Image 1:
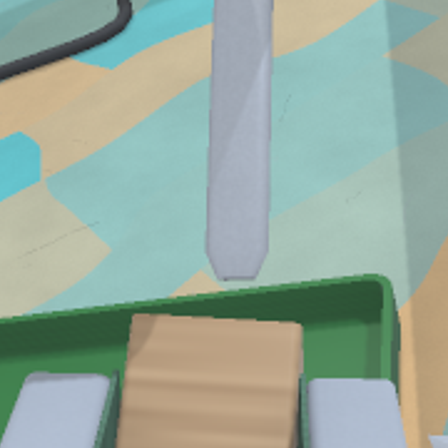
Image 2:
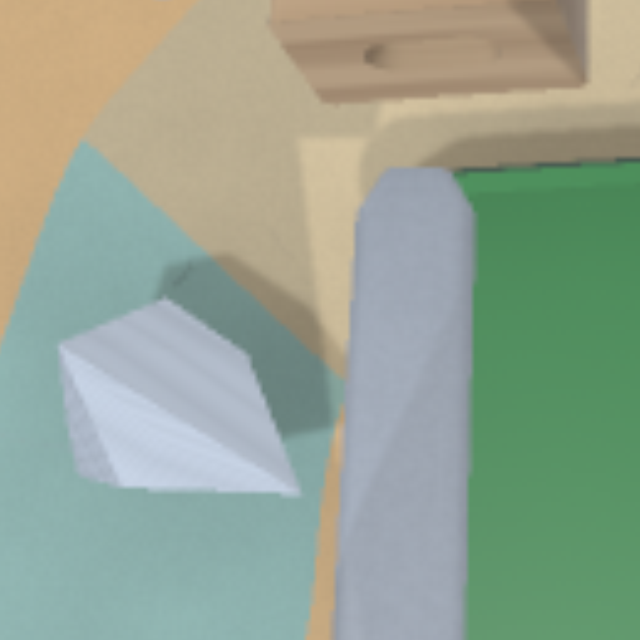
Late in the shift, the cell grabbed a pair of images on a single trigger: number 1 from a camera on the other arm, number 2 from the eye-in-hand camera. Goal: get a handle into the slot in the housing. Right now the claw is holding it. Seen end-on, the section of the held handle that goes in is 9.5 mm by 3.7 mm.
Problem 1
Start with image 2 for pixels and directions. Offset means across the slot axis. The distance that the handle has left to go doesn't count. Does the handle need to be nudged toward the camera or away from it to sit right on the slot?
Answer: Toward it
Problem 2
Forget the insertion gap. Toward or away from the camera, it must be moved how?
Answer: Toward the camera
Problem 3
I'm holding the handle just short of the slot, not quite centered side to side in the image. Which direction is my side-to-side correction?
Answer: Rightward.
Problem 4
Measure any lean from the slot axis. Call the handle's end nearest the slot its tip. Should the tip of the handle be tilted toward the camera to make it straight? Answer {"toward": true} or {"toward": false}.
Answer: {"toward": true}
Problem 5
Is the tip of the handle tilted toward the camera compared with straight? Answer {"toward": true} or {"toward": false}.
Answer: {"toward": false}
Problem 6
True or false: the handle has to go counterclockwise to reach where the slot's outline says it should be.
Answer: True.
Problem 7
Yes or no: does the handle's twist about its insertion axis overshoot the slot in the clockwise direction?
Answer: Yes
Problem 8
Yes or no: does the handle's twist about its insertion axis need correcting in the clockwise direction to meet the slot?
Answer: No
